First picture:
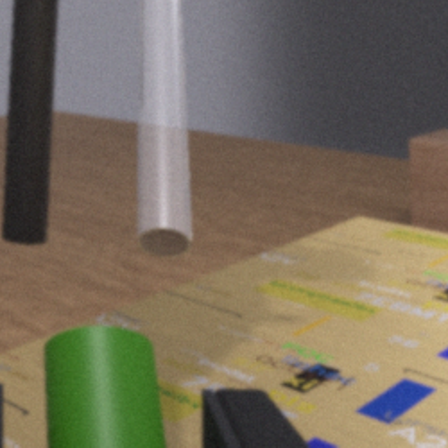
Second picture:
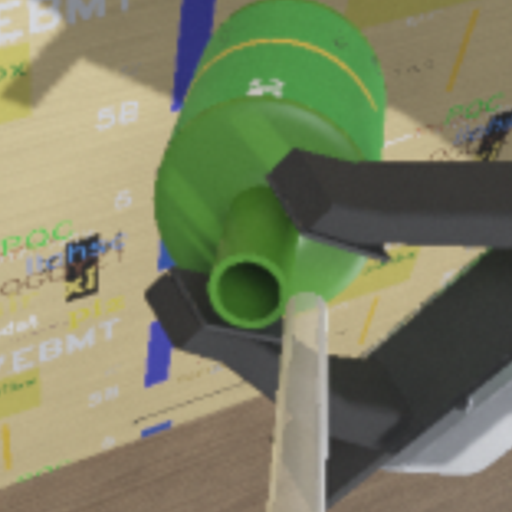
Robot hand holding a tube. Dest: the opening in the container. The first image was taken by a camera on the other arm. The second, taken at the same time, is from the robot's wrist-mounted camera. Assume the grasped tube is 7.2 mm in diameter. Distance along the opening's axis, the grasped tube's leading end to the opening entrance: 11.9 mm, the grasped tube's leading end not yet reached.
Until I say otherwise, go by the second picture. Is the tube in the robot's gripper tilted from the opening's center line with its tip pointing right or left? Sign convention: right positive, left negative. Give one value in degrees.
-1

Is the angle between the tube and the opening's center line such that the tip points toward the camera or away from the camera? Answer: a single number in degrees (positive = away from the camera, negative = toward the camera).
+8

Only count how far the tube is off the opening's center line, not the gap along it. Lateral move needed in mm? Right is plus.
-10 mm

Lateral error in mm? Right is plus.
10 mm

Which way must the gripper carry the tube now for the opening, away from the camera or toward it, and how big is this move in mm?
Away from the camera, 4 mm.

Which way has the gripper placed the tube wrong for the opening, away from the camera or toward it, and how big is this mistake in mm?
Toward the camera, 4 mm.

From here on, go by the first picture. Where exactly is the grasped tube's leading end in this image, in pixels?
(164, 243)

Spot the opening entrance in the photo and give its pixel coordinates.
(98, 349)

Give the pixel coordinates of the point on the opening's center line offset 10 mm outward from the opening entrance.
(92, 277)

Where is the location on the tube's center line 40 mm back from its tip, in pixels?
(160, 36)

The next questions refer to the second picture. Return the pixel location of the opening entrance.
(249, 291)

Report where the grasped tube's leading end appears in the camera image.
(306, 312)

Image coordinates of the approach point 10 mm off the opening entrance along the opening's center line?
(243, 317)

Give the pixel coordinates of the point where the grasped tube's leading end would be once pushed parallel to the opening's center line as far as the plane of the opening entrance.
(310, 281)

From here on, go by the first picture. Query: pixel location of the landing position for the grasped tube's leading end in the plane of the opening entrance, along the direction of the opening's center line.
(177, 330)
